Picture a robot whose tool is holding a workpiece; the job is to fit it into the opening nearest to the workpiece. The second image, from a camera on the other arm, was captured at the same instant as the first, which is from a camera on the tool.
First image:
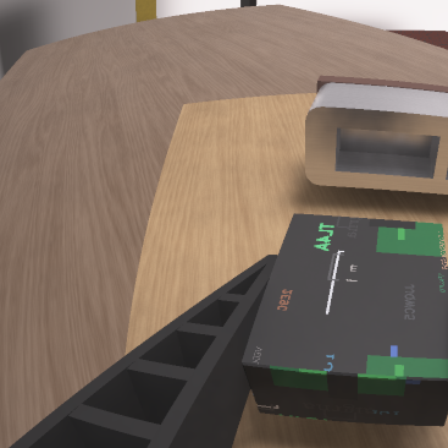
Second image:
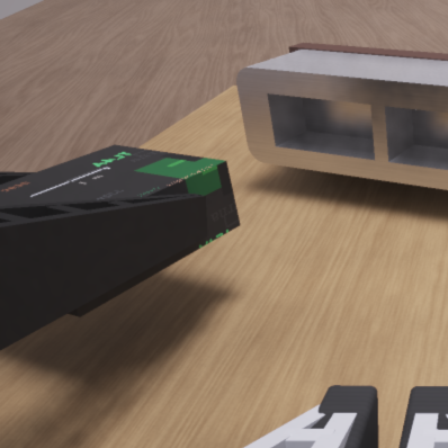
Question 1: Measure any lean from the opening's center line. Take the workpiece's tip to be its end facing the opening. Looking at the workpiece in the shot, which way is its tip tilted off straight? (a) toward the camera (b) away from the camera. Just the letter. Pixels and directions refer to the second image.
a
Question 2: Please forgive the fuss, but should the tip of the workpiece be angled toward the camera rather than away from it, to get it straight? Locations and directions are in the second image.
No
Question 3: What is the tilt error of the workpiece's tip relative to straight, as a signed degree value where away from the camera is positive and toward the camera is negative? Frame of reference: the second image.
-2.4°
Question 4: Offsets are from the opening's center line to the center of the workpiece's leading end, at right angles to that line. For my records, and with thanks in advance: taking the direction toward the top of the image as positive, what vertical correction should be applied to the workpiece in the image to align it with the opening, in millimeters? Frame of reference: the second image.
-4 mm
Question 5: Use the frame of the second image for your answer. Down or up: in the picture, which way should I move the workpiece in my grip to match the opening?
down
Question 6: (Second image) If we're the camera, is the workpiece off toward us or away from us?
away from us
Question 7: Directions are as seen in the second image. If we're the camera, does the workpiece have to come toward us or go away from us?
toward us
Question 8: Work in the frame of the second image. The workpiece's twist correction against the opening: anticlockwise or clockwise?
The twist correction is clockwise.
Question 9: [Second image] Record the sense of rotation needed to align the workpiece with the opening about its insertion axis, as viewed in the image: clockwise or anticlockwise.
clockwise
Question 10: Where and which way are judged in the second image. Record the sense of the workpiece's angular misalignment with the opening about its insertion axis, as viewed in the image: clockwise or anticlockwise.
anticlockwise
